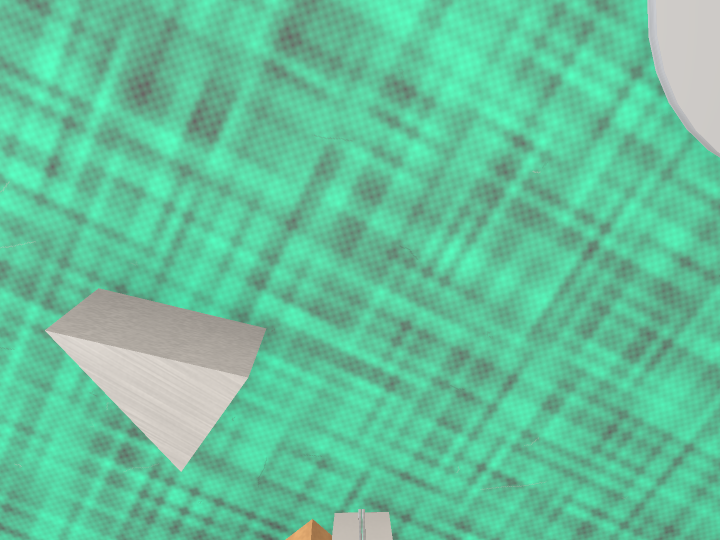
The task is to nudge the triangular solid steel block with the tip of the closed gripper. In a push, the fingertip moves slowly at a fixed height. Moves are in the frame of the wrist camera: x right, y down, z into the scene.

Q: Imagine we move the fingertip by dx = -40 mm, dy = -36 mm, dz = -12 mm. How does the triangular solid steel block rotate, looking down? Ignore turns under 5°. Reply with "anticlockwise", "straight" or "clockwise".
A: straight

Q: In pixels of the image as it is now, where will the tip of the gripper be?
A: [202, 405]

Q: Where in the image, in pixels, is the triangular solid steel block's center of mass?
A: [177, 367]

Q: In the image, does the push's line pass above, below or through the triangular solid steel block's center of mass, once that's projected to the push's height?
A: Through it
